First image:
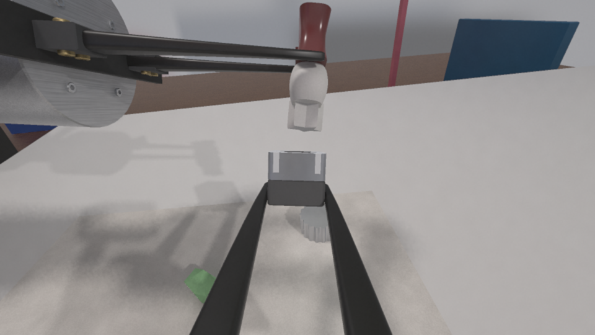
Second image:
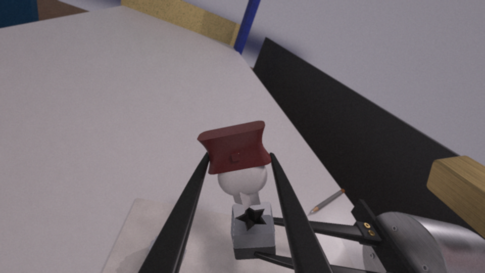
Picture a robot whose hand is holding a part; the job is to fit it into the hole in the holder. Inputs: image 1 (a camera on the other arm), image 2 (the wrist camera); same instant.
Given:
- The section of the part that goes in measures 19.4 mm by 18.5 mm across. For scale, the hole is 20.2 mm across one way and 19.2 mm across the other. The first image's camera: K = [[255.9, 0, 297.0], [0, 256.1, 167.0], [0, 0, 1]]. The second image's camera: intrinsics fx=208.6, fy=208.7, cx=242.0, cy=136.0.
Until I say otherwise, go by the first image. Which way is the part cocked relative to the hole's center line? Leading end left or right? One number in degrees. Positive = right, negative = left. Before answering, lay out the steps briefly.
Leading end at x=304, y=129
50 mm back along its center line: x=312, y=38
If it were straight, that would be at x=307, y=32
The difference has a component of 5.0 px right
At about 1.87 px/mm, that's 5.0 / 1.87 = 2.7 mm
Its tail end leans asin(2.7 / 50) = 3° that way, so its leading end points left
So: -3
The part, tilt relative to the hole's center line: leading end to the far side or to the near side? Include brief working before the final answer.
Leading end at x=304, y=129
50 mm back along its center line: x=312, y=38
If it were straight, that would be at x=307, y=32
The difference has a component of 4.5 px to the far side
At about 0.78 px/mm, that's 4.5 / 0.78 = 5.8 mm
Its tail end leans asin(5.8 / 50) = 7° that way, so its leading end points to the near side
So: near side
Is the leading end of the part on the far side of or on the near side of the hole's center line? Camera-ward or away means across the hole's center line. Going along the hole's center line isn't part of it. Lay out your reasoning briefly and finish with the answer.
The first image: leading end at x=304, y=129, hole at x=297, y=151
The second image: leading end at x=248, y=200, hole at x=252, y=217
Let g be the gap along the axis, d the offset away from the first image's camera, and s the offset to the right in the first image
s ≈ 3.6 mm
In the first image it looks 12.4 mm out along the axis: 1.0 g + 0.04 d = 12.4
In the second image it looks -1.0 mm across the axis (right is positive): -1.0 d + 0.06 s = -1.0
Solving: g = 12.4 mm, d = 1.2 mm
So: far side
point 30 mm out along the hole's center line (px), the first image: x=298, y=95
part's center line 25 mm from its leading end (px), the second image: x=241, y=171
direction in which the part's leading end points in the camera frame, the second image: [0.21, 0.90, 0.38]
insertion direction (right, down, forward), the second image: [0.10, 0.89, 0.44]
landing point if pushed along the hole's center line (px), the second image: x=250, y=213
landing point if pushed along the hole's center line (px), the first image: x=303, y=151
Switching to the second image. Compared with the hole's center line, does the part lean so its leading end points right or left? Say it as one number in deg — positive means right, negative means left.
+6
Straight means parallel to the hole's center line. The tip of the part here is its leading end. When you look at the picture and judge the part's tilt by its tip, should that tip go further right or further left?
The tip should go further left.
